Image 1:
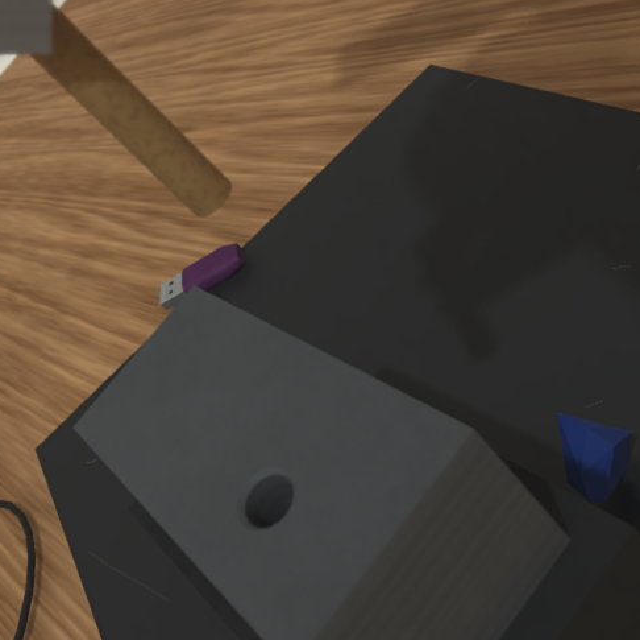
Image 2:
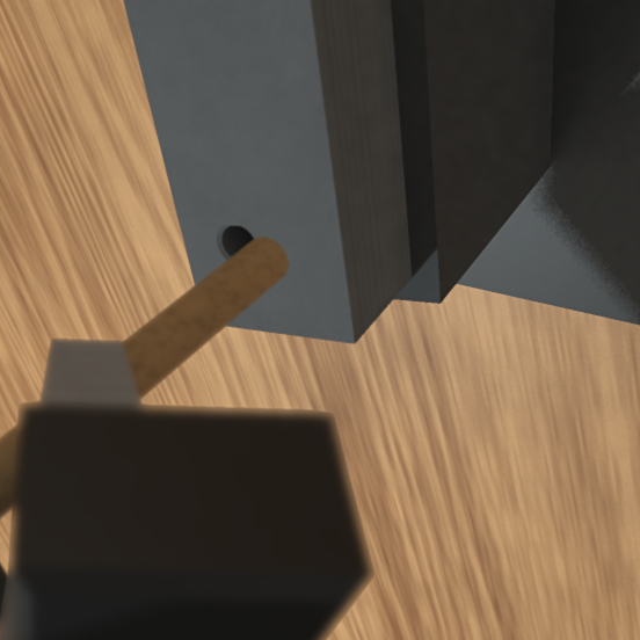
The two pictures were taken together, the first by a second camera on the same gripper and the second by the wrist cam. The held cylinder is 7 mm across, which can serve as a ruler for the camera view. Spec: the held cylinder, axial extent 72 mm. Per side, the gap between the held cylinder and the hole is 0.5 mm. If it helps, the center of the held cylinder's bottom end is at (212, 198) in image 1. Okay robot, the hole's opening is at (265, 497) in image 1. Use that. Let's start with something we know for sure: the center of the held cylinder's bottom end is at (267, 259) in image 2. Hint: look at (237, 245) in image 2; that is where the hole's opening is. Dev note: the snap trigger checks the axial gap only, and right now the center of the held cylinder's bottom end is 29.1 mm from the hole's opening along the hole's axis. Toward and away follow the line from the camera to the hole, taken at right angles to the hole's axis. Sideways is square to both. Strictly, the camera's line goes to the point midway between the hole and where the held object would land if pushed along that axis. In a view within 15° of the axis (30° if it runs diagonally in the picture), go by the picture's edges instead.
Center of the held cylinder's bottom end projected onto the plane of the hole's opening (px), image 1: (323, 319)
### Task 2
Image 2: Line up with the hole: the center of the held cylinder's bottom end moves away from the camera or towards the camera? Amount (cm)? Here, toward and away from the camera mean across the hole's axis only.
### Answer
Away, 3.02 cm
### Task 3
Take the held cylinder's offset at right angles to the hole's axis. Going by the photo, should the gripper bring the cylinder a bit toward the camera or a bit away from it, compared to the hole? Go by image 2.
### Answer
A bit away from the camera, 30.2 mm.
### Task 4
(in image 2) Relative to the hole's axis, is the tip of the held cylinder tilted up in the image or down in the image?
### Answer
Down
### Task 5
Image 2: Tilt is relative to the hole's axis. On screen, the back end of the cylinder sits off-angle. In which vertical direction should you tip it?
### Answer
Down
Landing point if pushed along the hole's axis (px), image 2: (359, 174)
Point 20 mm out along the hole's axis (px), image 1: (176, 415)
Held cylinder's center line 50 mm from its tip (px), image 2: (23, 458)
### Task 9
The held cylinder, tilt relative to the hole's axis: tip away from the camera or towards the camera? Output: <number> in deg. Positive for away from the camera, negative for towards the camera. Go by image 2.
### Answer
-1.3
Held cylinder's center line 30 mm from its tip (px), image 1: (70, 58)
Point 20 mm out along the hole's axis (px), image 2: (178, 296)
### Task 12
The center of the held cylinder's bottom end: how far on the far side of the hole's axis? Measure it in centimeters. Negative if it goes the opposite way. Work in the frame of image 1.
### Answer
1.84
